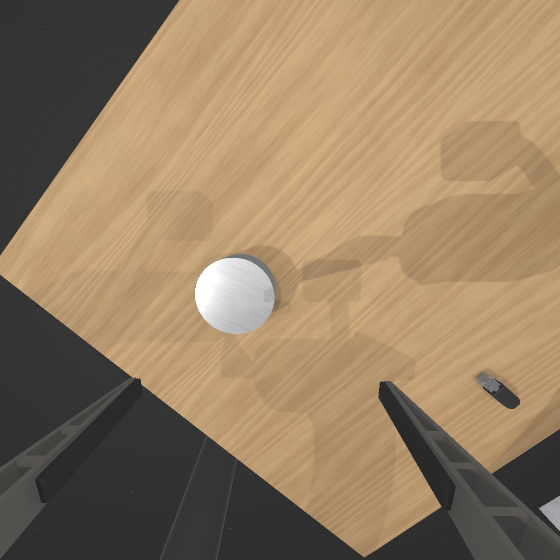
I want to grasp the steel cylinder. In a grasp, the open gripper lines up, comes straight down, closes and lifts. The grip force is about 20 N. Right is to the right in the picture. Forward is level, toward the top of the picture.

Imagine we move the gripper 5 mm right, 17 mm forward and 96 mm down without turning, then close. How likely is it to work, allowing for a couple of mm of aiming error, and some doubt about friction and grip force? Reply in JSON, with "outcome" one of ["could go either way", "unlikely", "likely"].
{"outcome": "unlikely"}

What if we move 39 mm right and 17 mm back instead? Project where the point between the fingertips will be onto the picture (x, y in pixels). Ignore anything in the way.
(343, 420)

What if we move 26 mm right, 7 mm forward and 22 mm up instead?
(328, 413)

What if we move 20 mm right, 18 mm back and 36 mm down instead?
(297, 373)

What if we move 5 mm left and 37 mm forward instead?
(247, 311)
